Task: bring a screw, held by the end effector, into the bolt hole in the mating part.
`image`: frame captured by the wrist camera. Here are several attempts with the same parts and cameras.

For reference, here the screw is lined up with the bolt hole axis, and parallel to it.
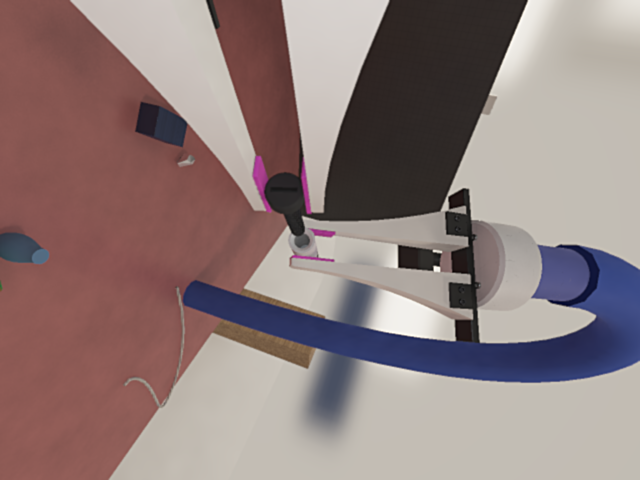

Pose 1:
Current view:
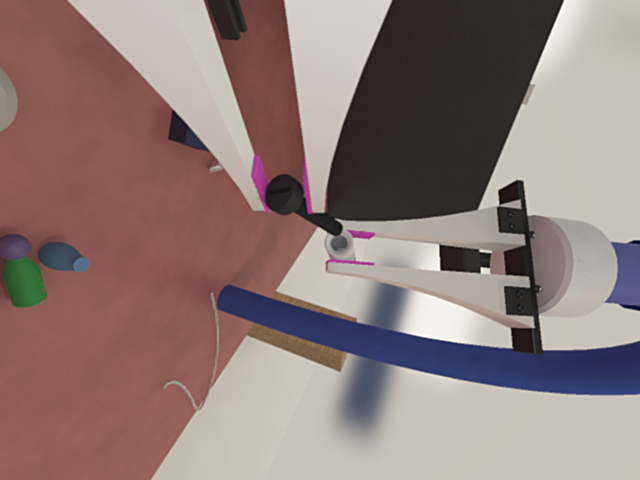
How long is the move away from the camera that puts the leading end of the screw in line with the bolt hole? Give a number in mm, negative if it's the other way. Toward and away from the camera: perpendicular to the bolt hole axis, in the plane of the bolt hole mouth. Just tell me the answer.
-3.8

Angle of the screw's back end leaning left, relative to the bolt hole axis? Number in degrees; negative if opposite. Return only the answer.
20

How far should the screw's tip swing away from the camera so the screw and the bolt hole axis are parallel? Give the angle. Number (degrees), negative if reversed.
7
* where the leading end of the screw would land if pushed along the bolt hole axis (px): (338,235)
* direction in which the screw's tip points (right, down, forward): [0.48, 0.23, 0.84]

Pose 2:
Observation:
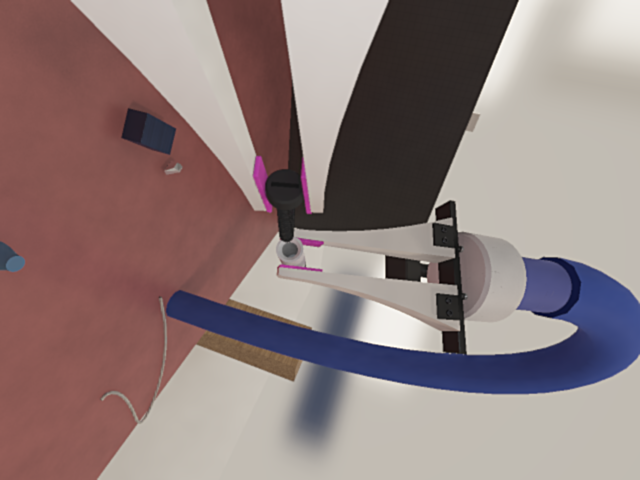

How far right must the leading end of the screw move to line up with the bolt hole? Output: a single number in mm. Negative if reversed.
-0.7

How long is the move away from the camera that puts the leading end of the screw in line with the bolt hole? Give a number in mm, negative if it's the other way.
-1.5

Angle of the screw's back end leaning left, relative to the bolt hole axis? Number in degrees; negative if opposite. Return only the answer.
-6

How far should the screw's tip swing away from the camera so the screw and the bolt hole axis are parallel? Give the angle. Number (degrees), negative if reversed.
2
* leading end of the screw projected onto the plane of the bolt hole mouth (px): (289,246)
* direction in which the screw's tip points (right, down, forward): [-0.09, 0.34, 0.94]

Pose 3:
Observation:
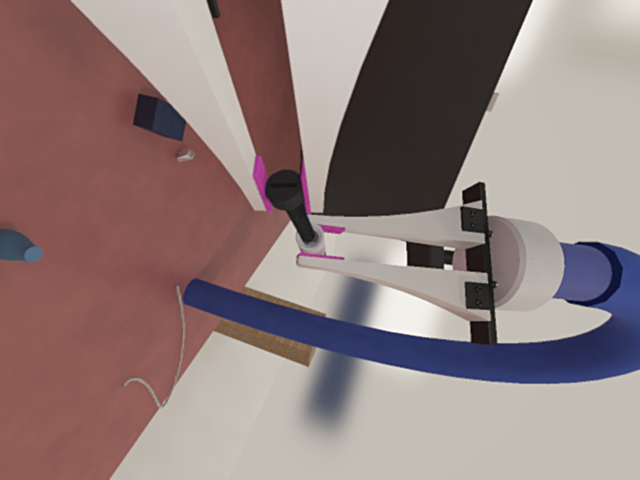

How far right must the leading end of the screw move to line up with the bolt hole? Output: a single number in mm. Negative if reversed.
0.8

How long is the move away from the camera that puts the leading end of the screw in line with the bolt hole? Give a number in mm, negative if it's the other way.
2.1

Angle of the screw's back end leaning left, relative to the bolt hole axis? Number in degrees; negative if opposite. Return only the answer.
4

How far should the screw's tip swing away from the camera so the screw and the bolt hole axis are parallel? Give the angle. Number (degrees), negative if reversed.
8
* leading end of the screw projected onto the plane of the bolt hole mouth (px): (309,240)
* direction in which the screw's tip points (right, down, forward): [0.15, 0.34, 0.93]

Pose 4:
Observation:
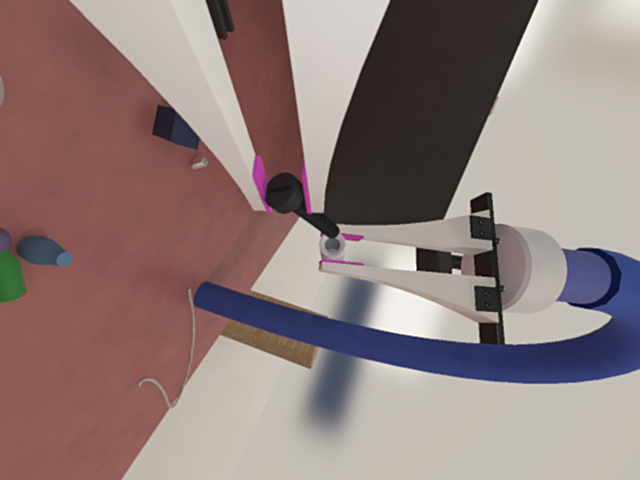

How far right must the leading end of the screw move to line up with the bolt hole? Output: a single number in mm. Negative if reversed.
-0.3

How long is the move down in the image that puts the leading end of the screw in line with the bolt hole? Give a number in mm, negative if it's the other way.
-0.5

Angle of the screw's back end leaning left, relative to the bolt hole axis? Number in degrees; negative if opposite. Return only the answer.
24

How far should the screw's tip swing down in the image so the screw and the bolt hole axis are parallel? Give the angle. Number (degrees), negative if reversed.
-4
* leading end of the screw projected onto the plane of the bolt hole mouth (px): (333,244)
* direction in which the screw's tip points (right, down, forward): [0.44, 0.27, 0.85]

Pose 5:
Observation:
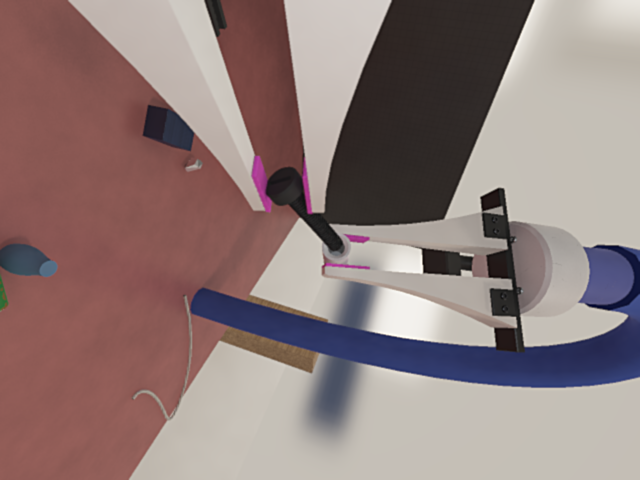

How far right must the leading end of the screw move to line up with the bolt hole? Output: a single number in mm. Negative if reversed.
0.2

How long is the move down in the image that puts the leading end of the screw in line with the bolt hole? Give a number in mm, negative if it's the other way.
-2.7

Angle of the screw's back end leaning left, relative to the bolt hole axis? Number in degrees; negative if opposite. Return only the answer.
26

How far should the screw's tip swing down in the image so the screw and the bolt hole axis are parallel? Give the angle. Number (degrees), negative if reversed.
-17
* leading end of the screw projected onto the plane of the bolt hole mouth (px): (336,251)
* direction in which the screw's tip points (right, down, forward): [0.47, 0.48, 0.74]
